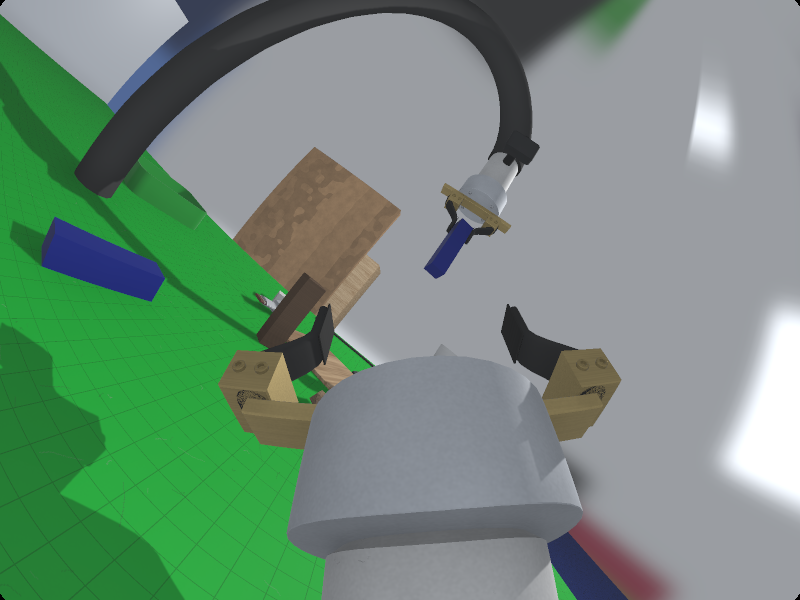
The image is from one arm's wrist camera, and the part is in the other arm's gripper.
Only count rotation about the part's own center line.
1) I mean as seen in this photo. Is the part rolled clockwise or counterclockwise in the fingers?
clockwise

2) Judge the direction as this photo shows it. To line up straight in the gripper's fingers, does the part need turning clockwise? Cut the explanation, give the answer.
no
